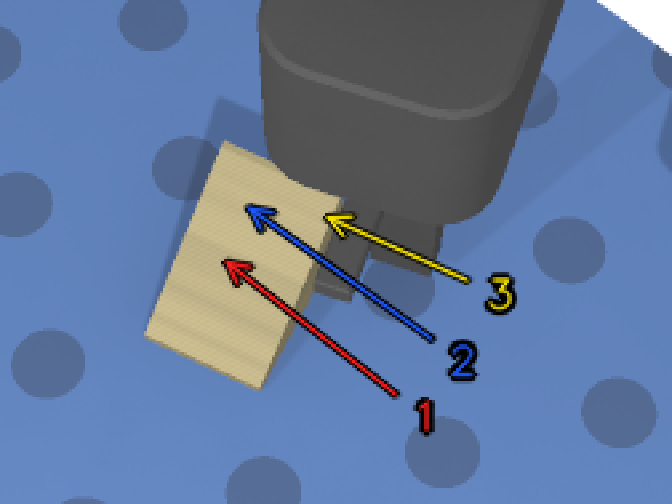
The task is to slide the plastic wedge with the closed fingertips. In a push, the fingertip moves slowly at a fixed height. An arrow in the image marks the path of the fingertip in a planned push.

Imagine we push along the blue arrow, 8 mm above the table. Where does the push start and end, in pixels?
From (431, 338) to (250, 208)

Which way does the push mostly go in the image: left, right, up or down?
left

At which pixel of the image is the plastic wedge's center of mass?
(254, 253)

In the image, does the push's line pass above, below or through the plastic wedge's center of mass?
Above it

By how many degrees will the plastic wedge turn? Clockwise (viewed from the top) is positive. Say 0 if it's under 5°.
-43
